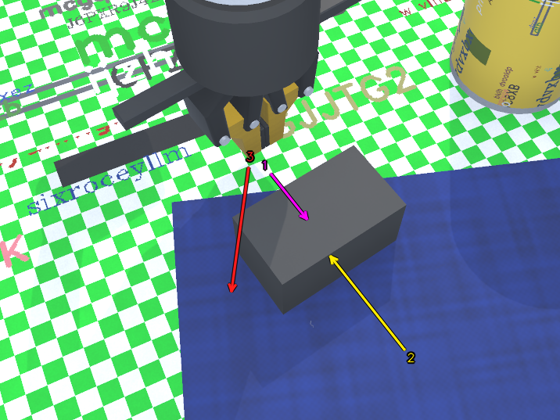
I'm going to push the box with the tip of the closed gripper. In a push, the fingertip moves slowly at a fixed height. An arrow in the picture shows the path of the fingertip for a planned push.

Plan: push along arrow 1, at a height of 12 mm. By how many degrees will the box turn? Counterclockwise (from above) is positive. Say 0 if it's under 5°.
0

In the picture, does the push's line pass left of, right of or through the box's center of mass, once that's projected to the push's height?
Through it

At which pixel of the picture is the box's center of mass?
(318, 229)

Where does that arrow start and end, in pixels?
From (271, 174) to (306, 218)
